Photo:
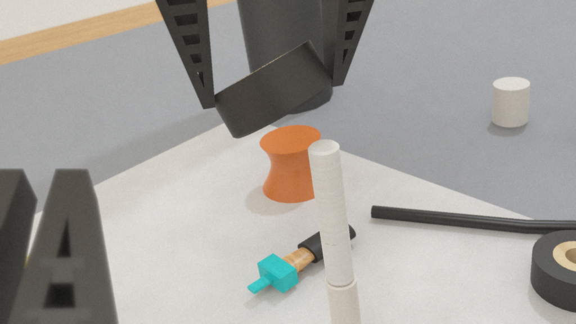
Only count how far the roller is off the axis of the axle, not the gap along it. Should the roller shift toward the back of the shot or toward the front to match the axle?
Toward the front
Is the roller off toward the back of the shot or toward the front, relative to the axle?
Toward the back
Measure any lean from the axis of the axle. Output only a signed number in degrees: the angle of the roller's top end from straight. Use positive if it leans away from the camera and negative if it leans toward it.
17
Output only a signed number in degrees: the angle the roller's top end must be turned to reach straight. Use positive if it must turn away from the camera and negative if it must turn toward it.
-17
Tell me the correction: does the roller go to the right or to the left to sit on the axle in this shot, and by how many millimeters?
To the right, 10 millimeters
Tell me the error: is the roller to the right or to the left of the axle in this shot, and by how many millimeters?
To the left, 10 millimeters
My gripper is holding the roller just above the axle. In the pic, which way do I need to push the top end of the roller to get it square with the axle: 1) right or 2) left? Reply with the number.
1
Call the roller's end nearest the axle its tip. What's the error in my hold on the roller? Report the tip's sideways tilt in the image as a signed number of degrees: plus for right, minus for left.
21°
